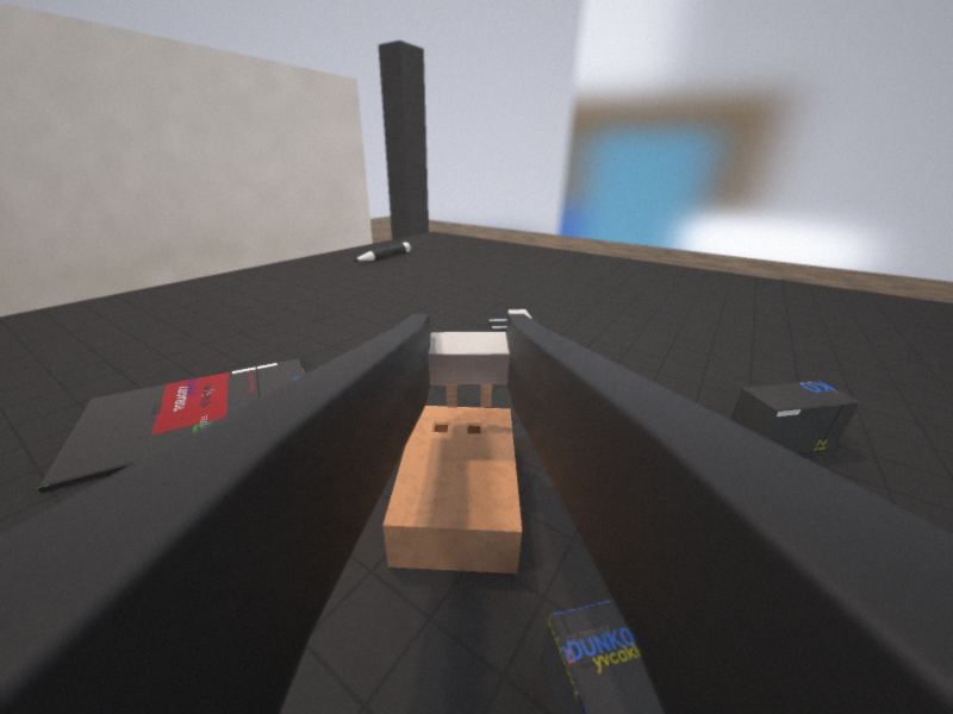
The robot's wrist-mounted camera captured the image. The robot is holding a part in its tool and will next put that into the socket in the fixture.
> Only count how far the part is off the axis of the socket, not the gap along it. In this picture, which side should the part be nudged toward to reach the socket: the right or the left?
It should be nudged toward the left.

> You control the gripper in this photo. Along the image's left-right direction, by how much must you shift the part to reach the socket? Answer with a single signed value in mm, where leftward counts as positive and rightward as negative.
+4 mm

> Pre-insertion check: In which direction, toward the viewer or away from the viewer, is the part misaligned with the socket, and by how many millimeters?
Away from the viewer, 2 mm

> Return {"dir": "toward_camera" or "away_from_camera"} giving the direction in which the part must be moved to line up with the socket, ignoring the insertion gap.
{"dir": "toward_camera"}

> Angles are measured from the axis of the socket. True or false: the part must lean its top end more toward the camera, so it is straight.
False

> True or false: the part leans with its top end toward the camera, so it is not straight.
True

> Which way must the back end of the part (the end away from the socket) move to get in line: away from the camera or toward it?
Away from the camera
